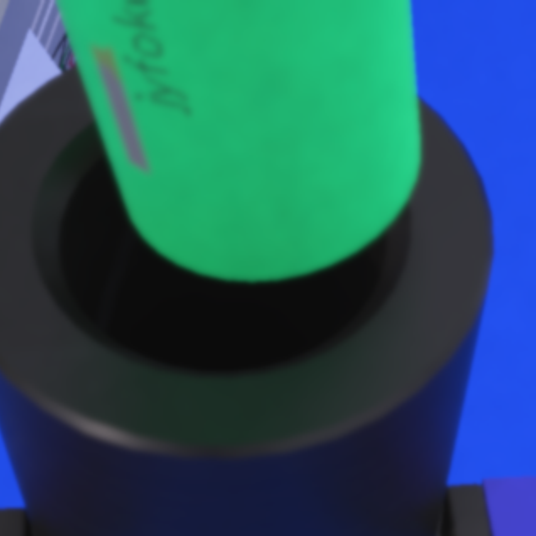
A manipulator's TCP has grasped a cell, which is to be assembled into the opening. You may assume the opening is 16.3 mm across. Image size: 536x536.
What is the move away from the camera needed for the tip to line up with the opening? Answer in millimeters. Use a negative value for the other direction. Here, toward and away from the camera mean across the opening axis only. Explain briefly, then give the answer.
Tip at (271, 166), opening at (222, 220)
Gap along the axis ≈ 2.2 mm
Pushed straight in, it lands at (271, 198)
Its miss has a component of 20.7 px further from the camera
Scale that way ≈ 15.83 px/mm
Offset = 20.7 / 15.83 = 1.3 mm
Final answer: -1.3
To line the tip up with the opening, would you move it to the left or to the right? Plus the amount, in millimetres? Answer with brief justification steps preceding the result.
Tip at (271, 166), opening at (222, 220)
Gap along the axis ≈ 2.2 mm
Pushed straight in, it lands at (271, 198)
Its miss has a component of 49.9 px to the right
Scale that way ≈ 20.41 px/mm
Offset = 49.9 / 20.41 = 2.4 mm
Final answer: Left, 2.4 mm
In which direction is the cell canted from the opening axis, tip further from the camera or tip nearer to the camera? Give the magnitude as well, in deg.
Nearer, 1°
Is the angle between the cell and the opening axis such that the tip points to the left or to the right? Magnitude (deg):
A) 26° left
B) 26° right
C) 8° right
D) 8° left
C
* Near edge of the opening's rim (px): (225, 357)
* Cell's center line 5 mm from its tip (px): (254, 85)
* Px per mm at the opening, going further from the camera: 16.0
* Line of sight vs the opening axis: 41°
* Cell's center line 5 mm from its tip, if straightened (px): (270, 85)
